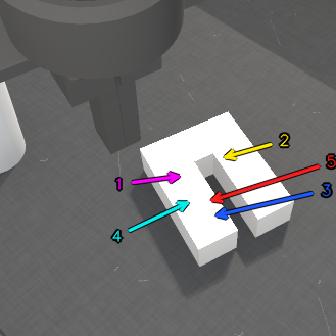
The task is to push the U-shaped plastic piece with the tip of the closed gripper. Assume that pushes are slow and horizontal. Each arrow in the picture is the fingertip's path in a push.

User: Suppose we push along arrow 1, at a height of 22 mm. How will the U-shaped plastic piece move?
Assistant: It slides along with almost no turn.

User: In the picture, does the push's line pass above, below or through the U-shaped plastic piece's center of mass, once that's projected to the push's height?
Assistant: Through it

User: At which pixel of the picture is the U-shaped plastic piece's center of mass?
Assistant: (213, 181)

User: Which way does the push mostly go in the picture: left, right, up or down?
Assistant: right

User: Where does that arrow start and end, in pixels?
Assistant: From (132, 182) to (178, 176)
